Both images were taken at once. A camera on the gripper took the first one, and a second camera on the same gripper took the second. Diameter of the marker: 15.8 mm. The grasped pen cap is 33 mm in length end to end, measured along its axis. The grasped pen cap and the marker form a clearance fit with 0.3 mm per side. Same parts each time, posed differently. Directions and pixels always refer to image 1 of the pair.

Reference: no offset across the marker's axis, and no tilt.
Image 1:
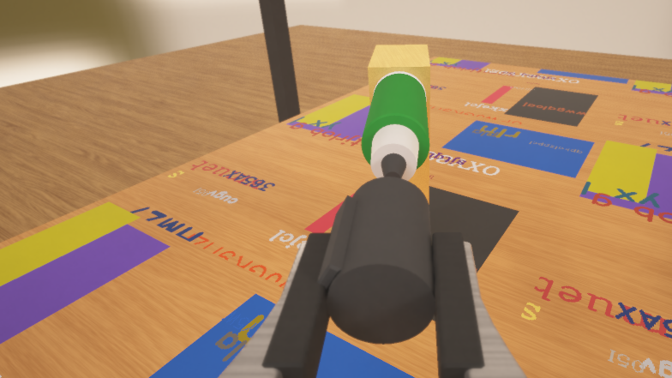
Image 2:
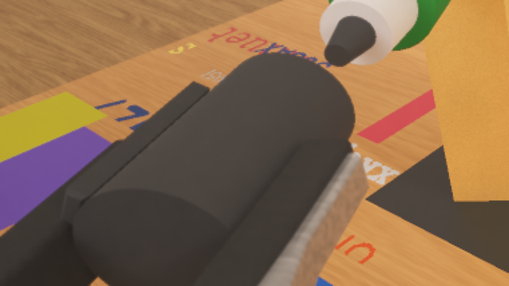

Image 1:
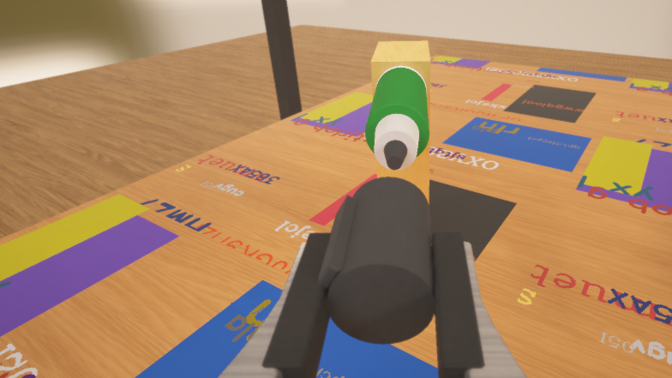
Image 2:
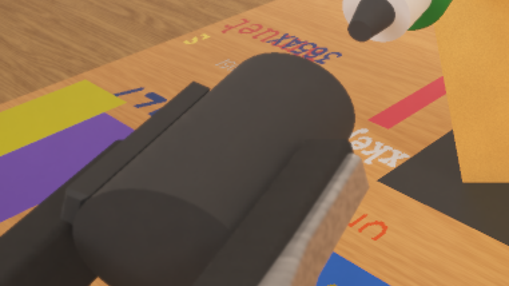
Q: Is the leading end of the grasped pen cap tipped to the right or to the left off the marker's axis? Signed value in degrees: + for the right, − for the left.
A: 0

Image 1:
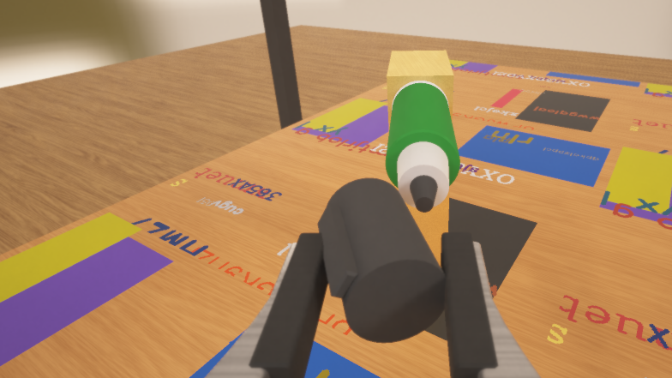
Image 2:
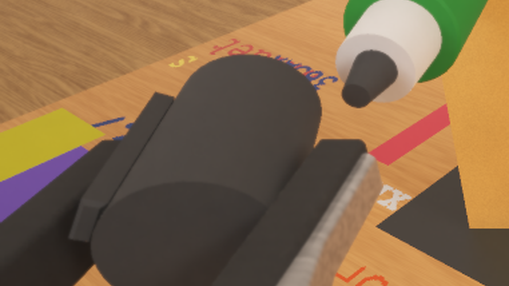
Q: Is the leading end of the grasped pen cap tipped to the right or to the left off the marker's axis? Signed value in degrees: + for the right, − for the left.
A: -17
